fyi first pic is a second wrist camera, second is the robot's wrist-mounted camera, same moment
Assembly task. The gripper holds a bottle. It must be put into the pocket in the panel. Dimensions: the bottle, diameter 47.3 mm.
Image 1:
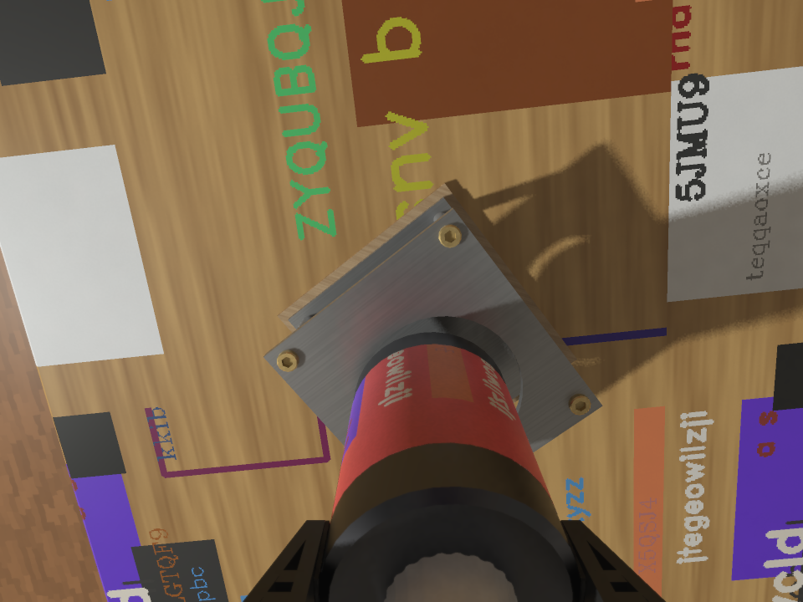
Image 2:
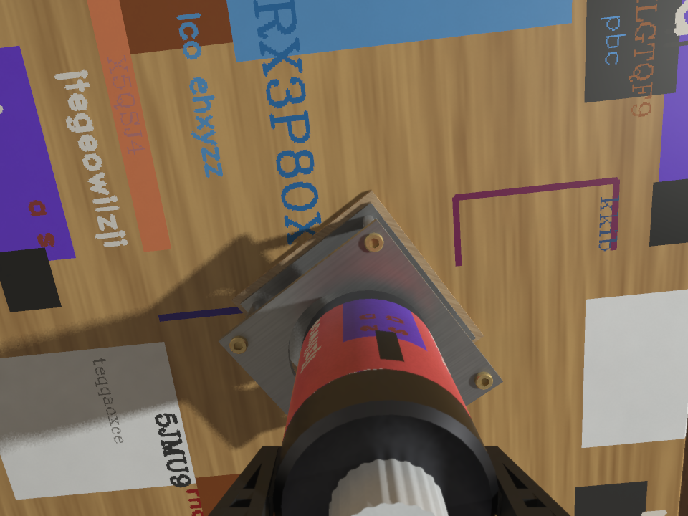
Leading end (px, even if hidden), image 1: [430, 400]
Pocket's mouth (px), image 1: [443, 392]
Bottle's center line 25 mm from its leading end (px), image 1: [434, 444]
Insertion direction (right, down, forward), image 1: [0.00, -0.26, 0.96]
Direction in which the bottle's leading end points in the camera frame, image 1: [0.00, -0.30, 0.95]
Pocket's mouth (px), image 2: [355, 353]
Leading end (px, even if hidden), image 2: [366, 350]
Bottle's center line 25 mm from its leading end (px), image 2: [371, 383]
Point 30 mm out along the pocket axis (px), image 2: [358, 397]
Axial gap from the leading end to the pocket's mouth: 1.9 mm
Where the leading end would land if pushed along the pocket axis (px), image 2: [366, 348]
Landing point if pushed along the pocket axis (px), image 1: [430, 398]

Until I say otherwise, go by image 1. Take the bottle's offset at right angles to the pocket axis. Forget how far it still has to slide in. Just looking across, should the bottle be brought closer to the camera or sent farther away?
closer

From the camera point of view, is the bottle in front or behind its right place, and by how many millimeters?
Behind, 1.4 mm

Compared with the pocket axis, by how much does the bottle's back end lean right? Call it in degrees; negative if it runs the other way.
-0.6
